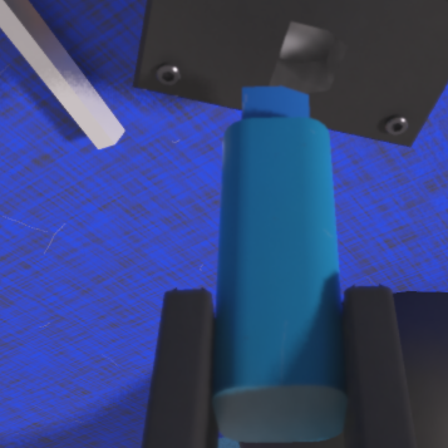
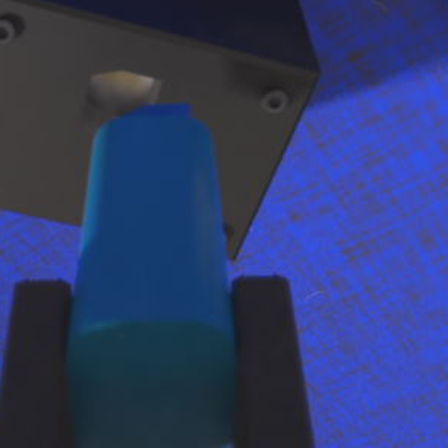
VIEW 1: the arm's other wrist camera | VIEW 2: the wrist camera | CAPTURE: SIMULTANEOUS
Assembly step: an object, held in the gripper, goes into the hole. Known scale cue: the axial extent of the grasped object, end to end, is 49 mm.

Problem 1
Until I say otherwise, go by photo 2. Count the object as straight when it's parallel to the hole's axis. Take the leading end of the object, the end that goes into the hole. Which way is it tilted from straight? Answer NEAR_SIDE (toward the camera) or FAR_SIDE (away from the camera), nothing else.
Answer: FAR_SIDE
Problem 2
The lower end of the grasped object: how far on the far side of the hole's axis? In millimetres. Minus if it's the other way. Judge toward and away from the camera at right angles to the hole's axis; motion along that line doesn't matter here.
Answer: -1.7
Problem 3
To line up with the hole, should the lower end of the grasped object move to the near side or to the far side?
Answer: far side
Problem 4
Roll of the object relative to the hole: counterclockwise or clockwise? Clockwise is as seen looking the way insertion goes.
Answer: counterclockwise
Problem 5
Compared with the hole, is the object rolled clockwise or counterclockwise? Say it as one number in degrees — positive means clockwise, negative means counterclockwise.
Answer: -17.4
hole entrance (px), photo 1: (309, 62)
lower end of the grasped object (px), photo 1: (276, 115)
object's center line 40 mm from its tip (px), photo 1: (279, 349)
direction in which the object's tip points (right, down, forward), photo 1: [-0.01, -0.82, 0.58]
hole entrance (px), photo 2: (117, 109)
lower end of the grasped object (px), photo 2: (153, 145)
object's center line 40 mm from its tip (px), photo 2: (152, 335)
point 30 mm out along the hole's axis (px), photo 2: (109, 237)
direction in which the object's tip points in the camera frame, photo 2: [0.01, -0.53, 0.85]
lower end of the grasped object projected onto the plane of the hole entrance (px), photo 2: (153, 101)
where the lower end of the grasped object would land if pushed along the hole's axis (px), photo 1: (276, 69)
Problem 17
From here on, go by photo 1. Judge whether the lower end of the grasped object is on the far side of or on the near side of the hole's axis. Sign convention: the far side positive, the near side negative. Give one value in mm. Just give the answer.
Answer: 1.2
